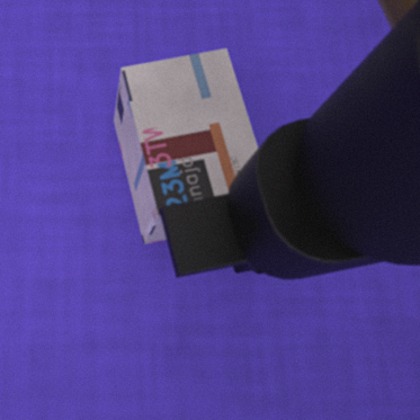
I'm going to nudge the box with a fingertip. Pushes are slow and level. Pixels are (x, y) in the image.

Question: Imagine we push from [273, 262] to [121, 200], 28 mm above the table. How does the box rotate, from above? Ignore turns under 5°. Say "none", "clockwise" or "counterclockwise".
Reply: clockwise
